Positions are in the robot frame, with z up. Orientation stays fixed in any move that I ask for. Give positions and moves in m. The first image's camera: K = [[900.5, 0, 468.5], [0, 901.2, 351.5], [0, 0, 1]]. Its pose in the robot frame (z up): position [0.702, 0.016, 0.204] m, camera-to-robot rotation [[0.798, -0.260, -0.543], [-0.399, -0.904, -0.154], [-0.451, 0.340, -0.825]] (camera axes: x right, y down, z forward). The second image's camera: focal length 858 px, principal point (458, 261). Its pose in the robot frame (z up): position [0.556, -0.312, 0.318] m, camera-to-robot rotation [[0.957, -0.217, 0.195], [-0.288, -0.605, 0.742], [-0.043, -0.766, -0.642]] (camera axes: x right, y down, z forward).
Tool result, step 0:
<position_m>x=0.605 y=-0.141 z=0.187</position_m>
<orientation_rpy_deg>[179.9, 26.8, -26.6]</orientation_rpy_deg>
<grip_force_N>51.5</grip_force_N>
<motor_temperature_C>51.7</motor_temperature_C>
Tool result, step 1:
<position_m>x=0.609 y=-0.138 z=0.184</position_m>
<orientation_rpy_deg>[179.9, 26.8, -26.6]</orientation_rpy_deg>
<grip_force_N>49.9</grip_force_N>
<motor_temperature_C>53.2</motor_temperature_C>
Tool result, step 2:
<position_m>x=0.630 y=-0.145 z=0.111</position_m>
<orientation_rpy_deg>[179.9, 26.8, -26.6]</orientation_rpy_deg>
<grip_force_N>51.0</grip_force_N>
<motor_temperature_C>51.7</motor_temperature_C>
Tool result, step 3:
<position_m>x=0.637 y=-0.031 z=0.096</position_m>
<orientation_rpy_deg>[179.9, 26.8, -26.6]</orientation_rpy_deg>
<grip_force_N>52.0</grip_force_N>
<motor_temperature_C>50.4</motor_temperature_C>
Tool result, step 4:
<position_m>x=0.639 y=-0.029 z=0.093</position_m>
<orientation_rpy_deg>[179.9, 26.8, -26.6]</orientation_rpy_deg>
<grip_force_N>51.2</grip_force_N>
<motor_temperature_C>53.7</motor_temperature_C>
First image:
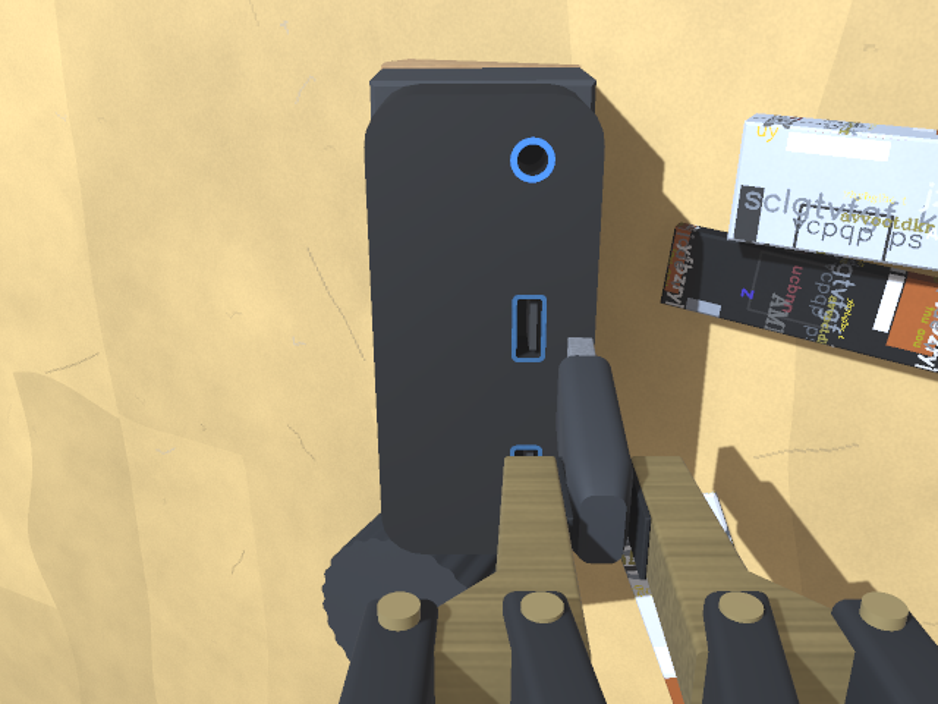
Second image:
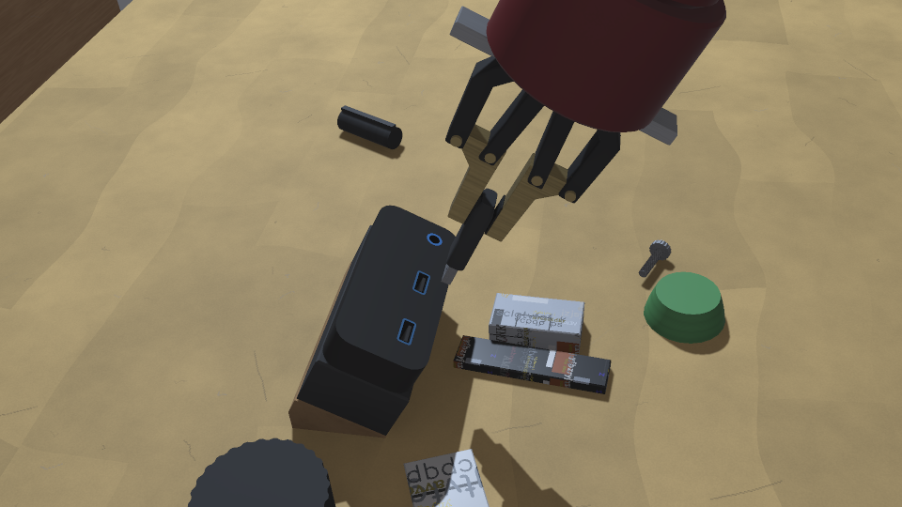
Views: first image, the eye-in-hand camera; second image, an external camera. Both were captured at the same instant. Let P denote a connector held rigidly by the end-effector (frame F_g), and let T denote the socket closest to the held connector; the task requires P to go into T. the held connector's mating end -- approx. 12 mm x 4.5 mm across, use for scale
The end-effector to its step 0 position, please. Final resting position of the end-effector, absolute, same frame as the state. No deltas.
x=0.605 y=-0.141 z=0.187
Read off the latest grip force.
51.2 N
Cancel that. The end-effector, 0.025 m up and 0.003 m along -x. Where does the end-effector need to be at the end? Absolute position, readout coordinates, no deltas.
x=0.636 y=-0.029 z=0.118
